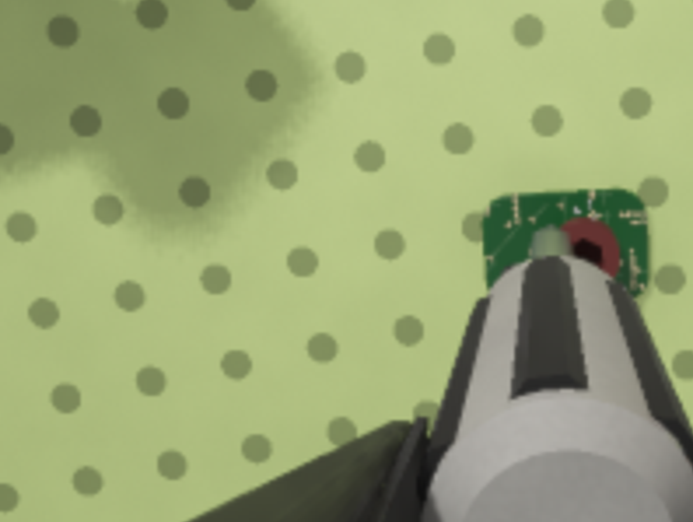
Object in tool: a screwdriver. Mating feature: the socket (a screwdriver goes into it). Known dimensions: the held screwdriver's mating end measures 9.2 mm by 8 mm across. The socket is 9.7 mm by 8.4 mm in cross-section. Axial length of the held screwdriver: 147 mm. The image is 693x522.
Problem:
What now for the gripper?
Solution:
Swing the screwdriver's back end 2° left, pivoting on its tip. Turn it 4° counterclockwise, as seen from its back end. Shift the screwdriver 7.8 mm right and 3.6 mm toward the bottom of the picture. Then guide it straight in.
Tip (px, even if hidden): x=550, y=243
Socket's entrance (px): x=584, y=258
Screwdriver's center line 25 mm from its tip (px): x=551, y=263
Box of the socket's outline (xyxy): [566, 238, 603, 277]
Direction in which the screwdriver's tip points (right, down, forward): [-0.04, -0.12, 0.99]
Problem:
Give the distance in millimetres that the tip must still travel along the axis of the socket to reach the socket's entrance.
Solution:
Unclear when looking along the axis: roughly 0 to 5 mm. A look from the side would help.
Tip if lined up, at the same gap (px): x=584, y=259
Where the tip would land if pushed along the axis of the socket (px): x=551, y=242
